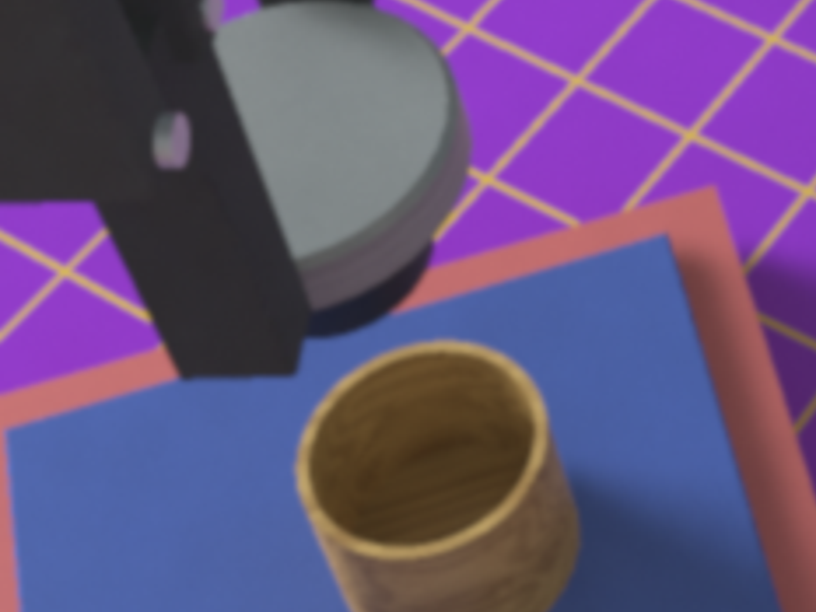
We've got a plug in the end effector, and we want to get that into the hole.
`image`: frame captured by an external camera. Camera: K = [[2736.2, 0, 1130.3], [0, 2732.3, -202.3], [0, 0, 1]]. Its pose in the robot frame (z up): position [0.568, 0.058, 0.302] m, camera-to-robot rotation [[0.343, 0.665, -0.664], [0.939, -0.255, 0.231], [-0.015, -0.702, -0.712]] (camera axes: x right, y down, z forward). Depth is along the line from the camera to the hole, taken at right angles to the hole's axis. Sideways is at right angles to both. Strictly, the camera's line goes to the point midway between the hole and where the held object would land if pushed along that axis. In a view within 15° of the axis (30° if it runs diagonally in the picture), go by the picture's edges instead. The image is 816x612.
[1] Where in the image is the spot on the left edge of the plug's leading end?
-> [238, 296]
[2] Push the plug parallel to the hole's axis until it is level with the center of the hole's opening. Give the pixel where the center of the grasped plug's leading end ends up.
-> [406, 441]
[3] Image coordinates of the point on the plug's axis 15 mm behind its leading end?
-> [300, 176]
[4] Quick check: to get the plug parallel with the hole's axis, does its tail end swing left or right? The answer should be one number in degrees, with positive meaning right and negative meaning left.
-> 1
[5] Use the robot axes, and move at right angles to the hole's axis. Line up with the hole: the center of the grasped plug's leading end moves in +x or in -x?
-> +x
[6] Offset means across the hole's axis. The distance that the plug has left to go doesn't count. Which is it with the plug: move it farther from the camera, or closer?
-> Move it closer to the camera, 1.6 mm.
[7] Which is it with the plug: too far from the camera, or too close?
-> Too far from the camera, 1.6 mm.
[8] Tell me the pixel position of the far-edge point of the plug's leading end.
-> [308, 186]
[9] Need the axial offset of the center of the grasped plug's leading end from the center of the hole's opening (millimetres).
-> 39.4
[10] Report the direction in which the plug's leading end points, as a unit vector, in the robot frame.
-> [0.01, 0.03, -1.00]
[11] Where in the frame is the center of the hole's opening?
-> [422, 446]
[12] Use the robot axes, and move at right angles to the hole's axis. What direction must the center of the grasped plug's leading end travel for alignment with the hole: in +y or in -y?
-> +y
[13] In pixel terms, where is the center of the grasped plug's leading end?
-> [335, 255]
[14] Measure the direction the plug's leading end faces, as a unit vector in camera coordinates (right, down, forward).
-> [0.04, 0.70, 0.71]
